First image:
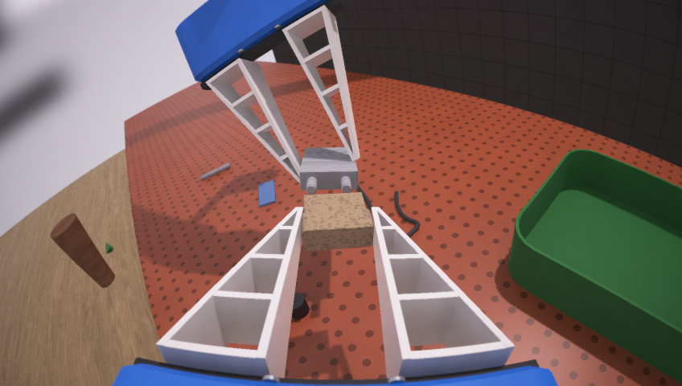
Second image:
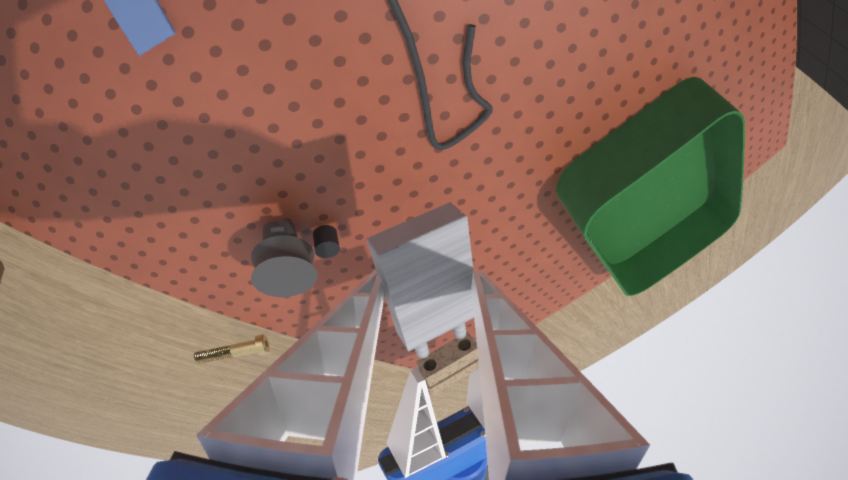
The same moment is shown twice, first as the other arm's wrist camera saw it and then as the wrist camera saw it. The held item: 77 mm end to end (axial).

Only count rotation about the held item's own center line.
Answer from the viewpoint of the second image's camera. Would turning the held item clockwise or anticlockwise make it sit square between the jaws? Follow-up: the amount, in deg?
29° clockwise
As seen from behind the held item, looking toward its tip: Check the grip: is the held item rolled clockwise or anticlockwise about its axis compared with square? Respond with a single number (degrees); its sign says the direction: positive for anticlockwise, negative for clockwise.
29
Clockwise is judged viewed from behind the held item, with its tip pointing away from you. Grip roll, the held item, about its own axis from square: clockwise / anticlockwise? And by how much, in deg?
29° anticlockwise
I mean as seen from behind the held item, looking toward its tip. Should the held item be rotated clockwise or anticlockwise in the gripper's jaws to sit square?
Clockwise
